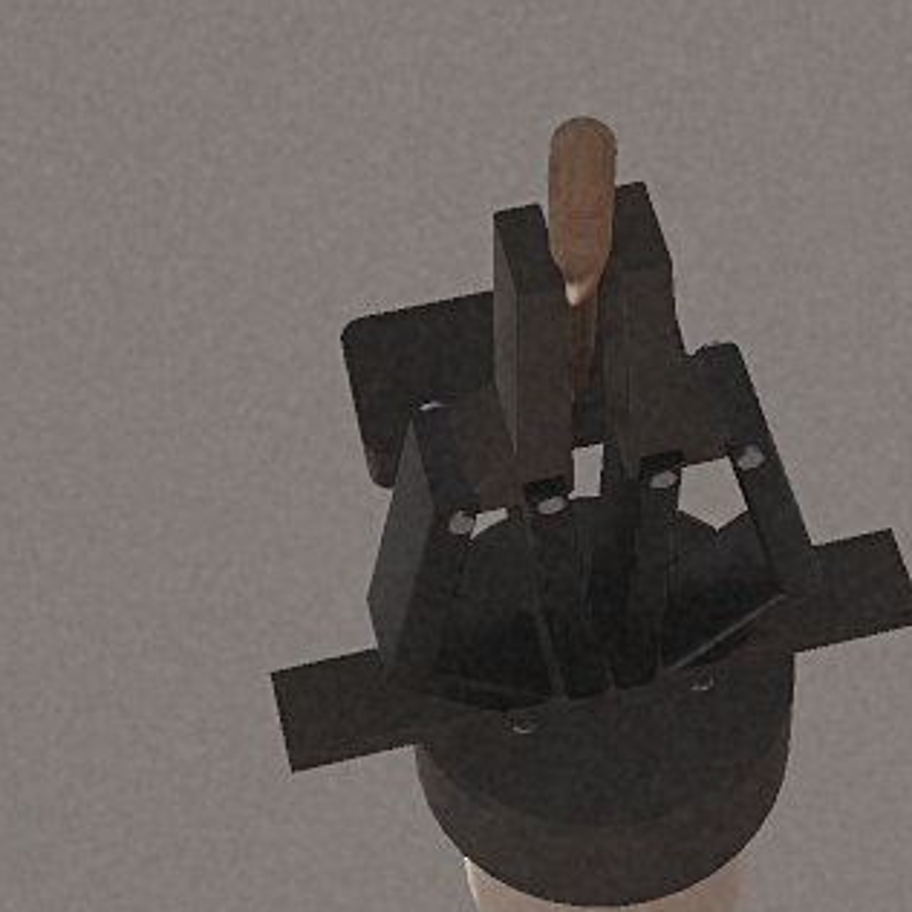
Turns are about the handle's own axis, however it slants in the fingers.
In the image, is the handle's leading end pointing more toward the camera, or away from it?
Toward
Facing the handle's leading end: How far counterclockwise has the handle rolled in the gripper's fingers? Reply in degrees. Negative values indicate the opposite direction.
-17.5
